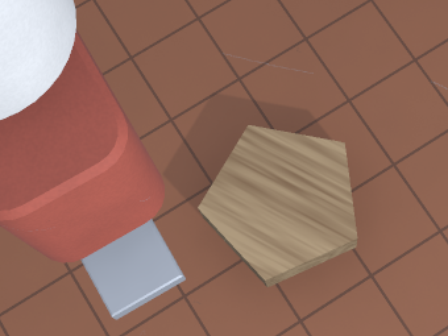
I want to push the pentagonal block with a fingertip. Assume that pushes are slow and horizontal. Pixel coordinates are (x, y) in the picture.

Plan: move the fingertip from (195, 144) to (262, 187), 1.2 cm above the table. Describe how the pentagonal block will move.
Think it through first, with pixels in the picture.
In the picture, it goes mostly right.
The center of mass is at (283, 203).
The push's line passes through the center of mass.
Pushing right, through the center of mass, slides it with almost no turn.
Answer: It slides along with almost no turn.
